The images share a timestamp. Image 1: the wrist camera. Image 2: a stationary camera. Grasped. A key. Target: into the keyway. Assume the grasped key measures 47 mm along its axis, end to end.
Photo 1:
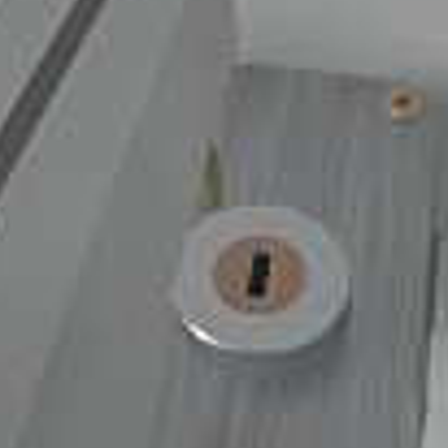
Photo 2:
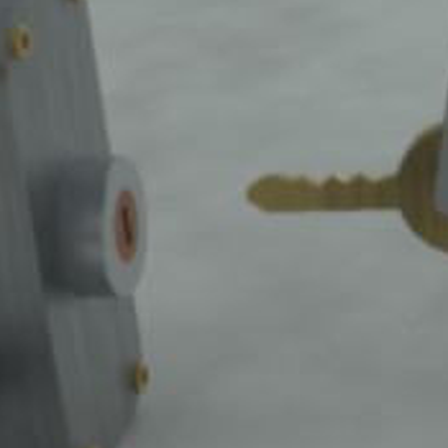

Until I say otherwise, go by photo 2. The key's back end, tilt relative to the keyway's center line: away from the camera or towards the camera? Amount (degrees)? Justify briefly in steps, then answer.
If it were straight, the key would be seen about 75° from end-on
It's seen about 81° from end-on
Its back end leans 81 - 75 = 6° away from the camera, so its tip points towards the camera
Answer: away, 6 degrees
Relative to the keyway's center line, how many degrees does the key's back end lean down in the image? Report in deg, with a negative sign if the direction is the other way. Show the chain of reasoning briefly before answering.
Tip at [248, 193]
20 mm back along its center line: [369, 190]
If it were straight, that would be at [367, 190]
The difference has a component of 0.4 px up in the image
At about 6.22 px/mm, that's 0.4 / 6.22 = 0.1 mm
Its back end leans asin(0.1 / 20) = 0° that way
Answer: 0
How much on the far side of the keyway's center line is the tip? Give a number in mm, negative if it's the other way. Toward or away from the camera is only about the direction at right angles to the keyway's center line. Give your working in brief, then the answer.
Photo 2: tip at [248, 193], keyway at [126, 225]
Photo 1: tip at [213, 206], keyway at [259, 275]
Let g be the gap along the axis, d the offset away from photo 2's camera, and s the offset downward in photo 2
s ≈ -4.9 mm
In photo 2 it looks 20.1 mm out along the axis: 0.95 g + 0.32 d = 20.1
In photo 1 it looks -4.6 mm across the axis (right is positive): -0.79 d + 0.61 s = -4.6
Solving: g = 20.5 mm, d = 2.0 mm
Answer: 2.0
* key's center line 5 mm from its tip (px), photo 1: [206, 181]
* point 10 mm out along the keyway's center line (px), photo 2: [183, 224]
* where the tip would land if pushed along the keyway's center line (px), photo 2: [130, 196]
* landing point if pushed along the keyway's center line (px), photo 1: [224, 294]
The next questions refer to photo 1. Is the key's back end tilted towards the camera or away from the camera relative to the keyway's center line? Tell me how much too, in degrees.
away, 4 degrees
